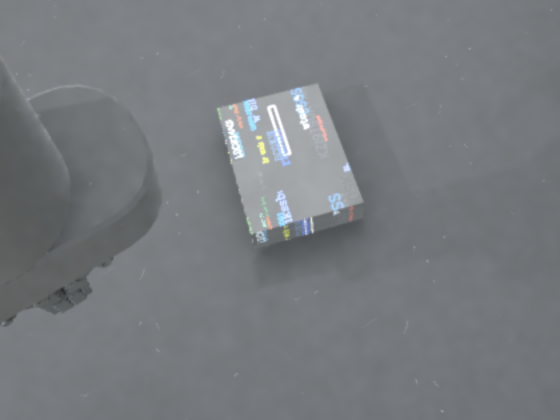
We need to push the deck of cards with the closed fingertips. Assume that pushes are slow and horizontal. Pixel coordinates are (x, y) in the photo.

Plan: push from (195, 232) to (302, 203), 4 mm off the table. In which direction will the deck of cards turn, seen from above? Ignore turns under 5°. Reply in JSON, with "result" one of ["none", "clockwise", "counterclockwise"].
{"result": "counterclockwise"}
